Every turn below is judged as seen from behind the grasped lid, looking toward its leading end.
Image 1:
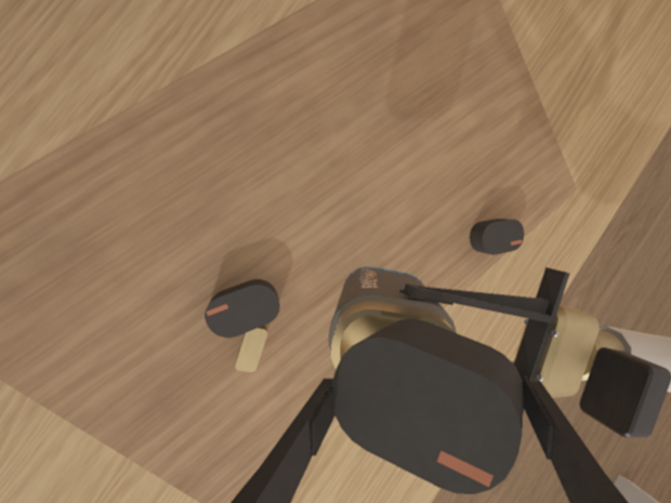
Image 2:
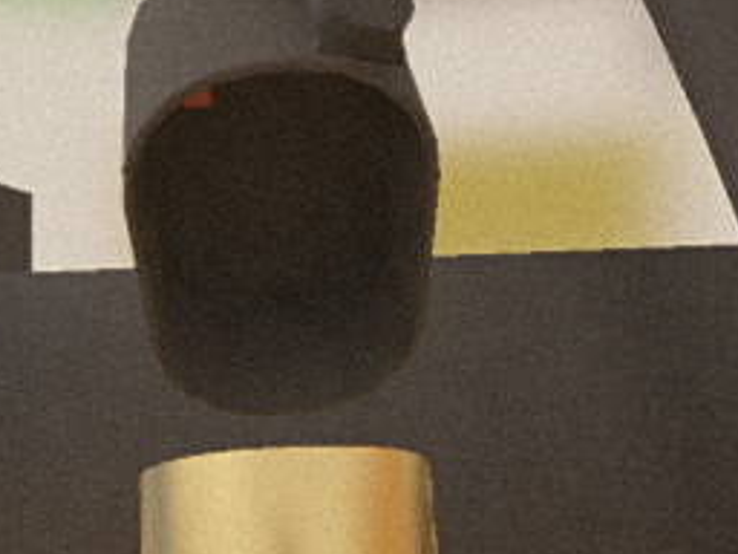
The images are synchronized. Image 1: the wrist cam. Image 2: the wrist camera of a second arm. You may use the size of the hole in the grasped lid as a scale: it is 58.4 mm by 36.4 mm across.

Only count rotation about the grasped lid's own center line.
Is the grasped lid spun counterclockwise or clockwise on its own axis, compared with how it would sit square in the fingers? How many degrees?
17 deg clockwise
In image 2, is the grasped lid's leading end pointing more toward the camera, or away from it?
Toward
